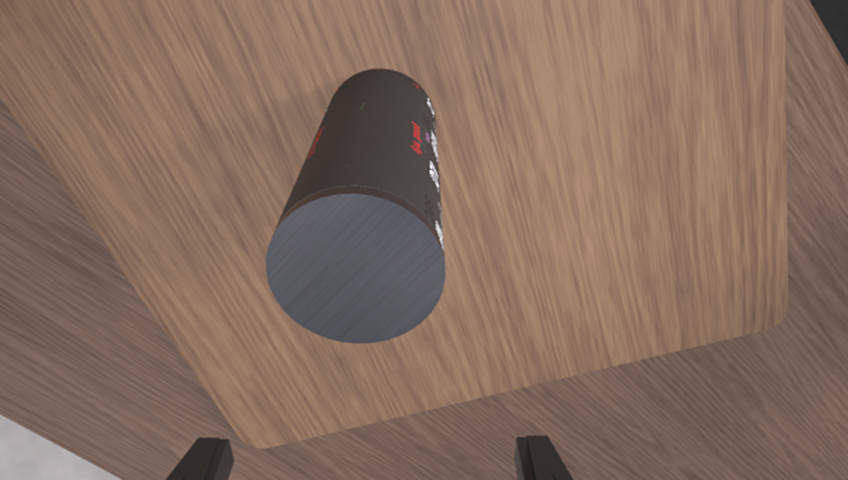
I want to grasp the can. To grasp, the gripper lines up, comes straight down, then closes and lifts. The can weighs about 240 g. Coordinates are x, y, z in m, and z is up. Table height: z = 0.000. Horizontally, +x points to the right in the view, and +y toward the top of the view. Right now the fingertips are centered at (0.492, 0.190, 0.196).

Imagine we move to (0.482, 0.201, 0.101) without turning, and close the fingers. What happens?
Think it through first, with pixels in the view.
Open fingertips: (275, 196) and (448, 195)
Their height above the table: 0.101 m
Way in: clear.
The fingers overlap it by 0.033 m from their tips.
Width at the pads: 0.050 m
Once gripped, the pads press on it about 15° from head-on.
Weight: about 240 g
Center of mass: (371, 179), 0.010 m horizontally from the middle of where it's gripped
The pads can hold that.
Answer: It's held firmly, and lifts cleanly.
